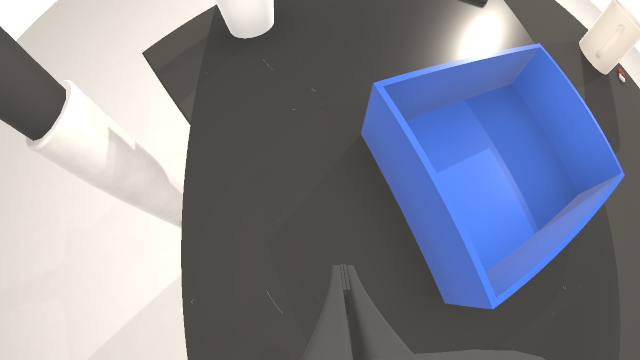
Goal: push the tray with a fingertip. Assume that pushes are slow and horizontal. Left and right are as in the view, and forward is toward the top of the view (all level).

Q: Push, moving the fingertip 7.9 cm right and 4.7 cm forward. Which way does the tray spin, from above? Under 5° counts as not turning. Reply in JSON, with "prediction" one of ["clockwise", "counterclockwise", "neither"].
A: {"prediction": "neither"}
